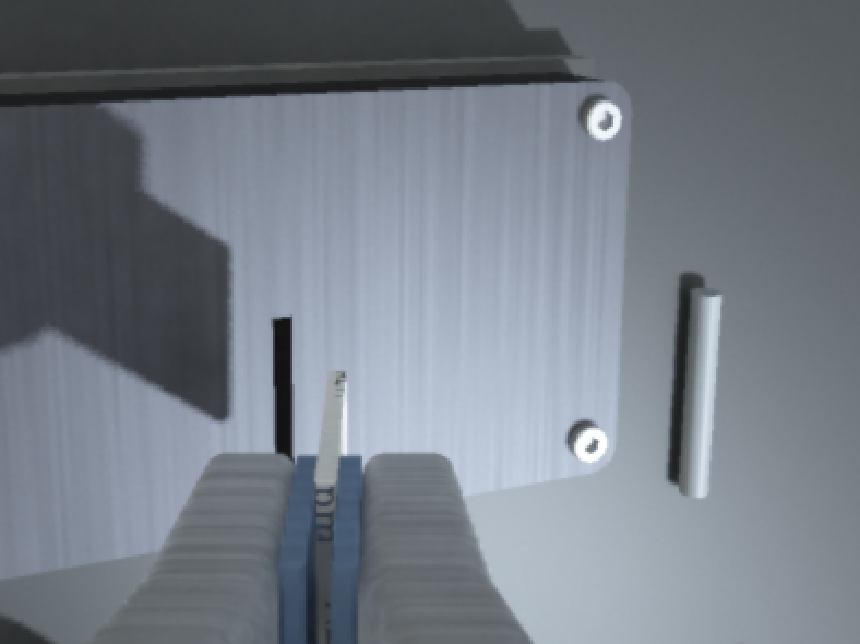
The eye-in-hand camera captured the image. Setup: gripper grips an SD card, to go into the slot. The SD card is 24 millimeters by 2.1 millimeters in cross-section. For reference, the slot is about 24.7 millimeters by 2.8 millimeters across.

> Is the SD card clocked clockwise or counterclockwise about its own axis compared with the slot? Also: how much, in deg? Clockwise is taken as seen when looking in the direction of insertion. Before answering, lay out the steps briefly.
Across its leading end, its midline runs from (329, 463) to (346, 463)
Matched to the slot, that would run from (329, 463) to (346, 463)
So it's rolled about 0°
=> 0°
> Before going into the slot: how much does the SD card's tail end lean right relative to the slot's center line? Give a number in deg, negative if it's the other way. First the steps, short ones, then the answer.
Leading end at (338, 463)
30 mm back along its center line: (327, 588)
If it were straight, that would be at (436, 585)
The difference has a component of 104.0 px left
At about 9.65 px/mm, that's 104.0 / 9.65 = 10.8 mm
Its tail end leans asin(10.8 / 30) = 21° that way, so its leading end points right
=> -21
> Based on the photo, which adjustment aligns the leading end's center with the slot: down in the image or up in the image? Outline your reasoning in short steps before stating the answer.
Leading end at (338, 463), slot at (283, 403)
Gap along the axis ≈ 18.4 mm
Pushed straight in, it lands at (294, 410)
Its miss has a component of 8.6 px down in the image
Scale that way ≈ 6.84 px/mm
Offset = 8.6 / 6.84 = 1.3 mm
=> Up
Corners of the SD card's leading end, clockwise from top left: (329, 370), (346, 370), (347, 554), (330, 554)
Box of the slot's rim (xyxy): [272, 315, 294, 488]
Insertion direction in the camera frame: [-0.36, -0.19, 0.91]
